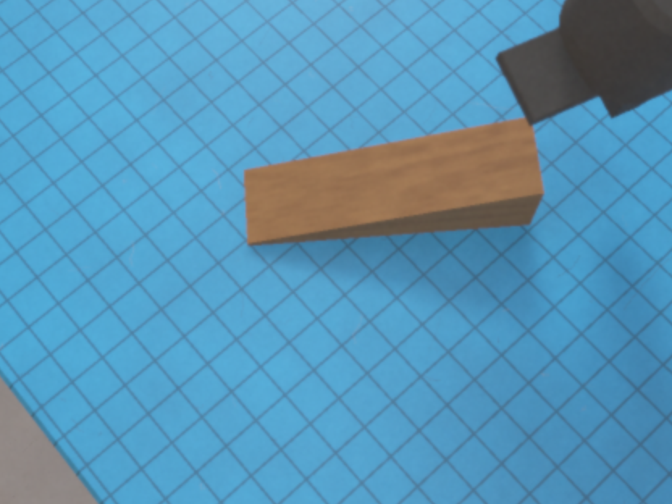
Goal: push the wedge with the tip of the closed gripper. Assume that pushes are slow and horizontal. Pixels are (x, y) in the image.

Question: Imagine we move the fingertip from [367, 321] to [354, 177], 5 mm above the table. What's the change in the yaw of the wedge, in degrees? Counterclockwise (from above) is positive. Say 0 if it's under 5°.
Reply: -31
